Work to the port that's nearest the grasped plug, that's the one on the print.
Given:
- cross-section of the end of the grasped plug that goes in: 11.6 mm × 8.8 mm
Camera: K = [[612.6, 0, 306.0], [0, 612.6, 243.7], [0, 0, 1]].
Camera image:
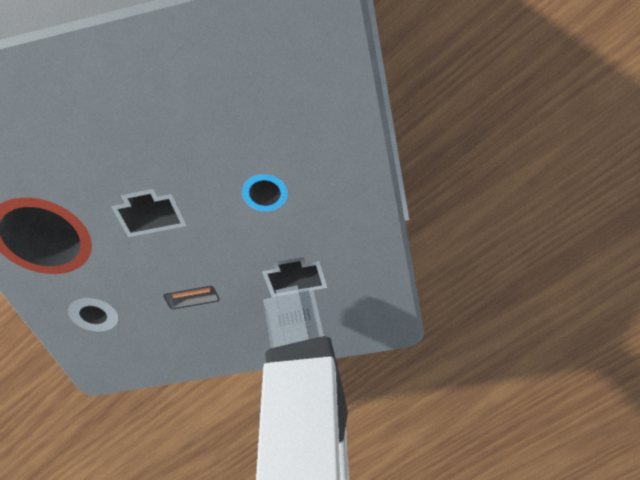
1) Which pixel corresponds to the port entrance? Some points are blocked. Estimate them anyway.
(295, 279)

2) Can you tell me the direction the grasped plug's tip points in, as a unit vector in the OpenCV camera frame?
[-0.17, -0.71, 0.68]

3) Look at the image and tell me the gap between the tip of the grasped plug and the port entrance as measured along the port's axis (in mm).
7.7

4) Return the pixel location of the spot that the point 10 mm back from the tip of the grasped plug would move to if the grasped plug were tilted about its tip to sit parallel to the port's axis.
(289, 334)

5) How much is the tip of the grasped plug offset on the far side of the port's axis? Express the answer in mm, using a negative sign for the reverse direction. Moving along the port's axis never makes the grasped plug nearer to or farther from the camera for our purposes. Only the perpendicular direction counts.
-0.3

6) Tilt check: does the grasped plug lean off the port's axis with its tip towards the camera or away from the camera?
Towards

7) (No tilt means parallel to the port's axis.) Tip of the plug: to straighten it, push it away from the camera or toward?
Away

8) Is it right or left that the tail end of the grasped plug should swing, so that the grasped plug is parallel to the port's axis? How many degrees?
9.7 degrees left

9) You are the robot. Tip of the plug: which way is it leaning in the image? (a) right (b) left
b

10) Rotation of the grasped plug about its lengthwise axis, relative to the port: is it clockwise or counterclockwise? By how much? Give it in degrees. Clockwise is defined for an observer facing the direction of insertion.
4.3 degrees clockwise

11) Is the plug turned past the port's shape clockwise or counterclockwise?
clockwise
